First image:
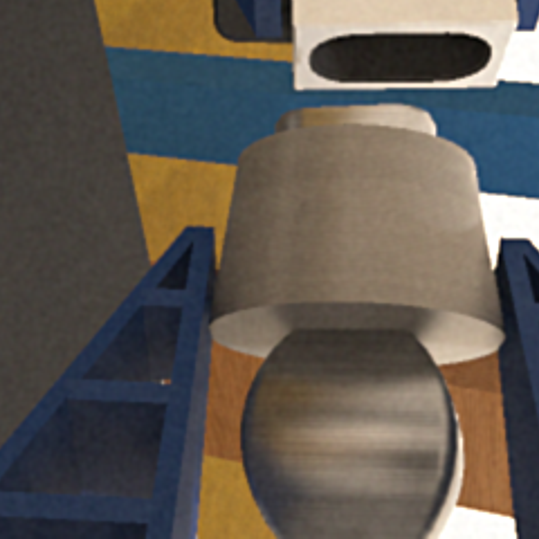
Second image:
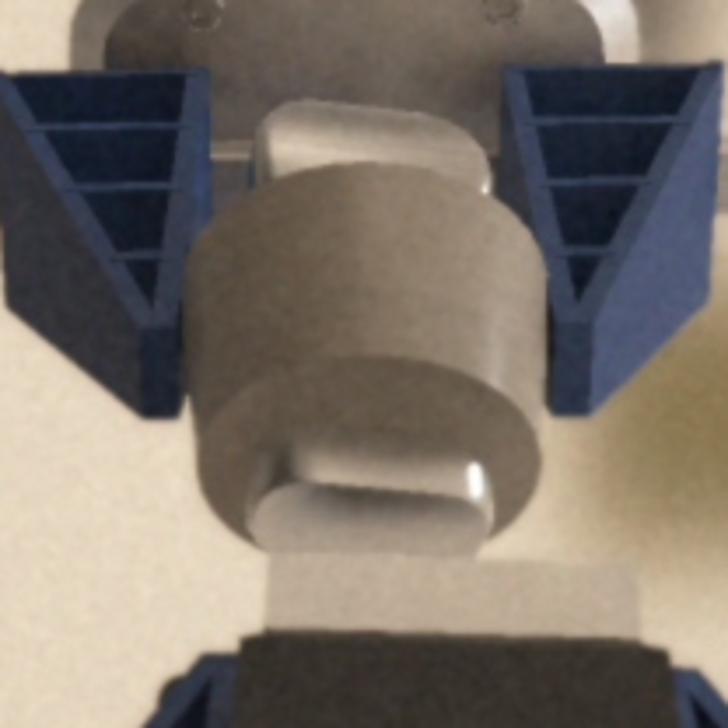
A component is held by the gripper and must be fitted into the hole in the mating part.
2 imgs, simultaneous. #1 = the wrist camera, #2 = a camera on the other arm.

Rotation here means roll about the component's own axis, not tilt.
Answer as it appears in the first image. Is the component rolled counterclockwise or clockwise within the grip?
Counterclockwise
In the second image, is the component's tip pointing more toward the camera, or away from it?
Toward
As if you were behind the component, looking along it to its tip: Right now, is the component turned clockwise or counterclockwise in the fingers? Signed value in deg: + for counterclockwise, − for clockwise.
10
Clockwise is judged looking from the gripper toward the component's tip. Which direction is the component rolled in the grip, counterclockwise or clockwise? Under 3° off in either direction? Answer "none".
Counterclockwise
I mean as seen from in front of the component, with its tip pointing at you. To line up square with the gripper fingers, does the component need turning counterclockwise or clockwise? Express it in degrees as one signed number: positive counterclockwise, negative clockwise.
10
